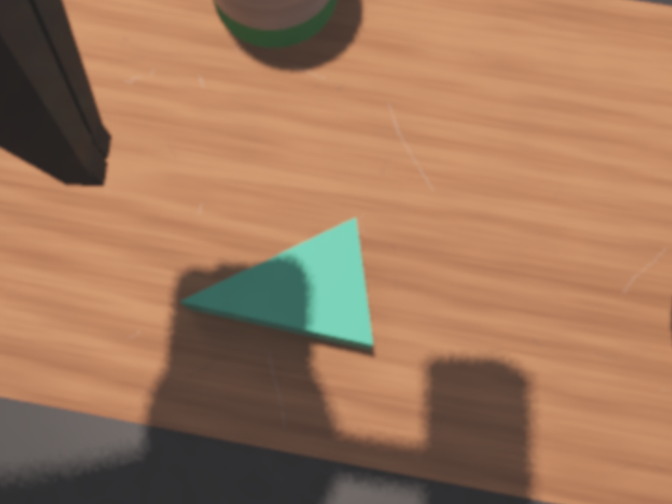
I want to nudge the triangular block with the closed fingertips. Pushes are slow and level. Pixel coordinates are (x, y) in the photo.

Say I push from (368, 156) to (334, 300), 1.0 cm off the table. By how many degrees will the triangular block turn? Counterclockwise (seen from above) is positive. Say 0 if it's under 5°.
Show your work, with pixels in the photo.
In the photo, it goes mostly down.
The center of mass is at (304, 291).
The push's line passes right of the center of mass.
Pushing down, right of the center of mass, turns it clockwise.
Answer: -43
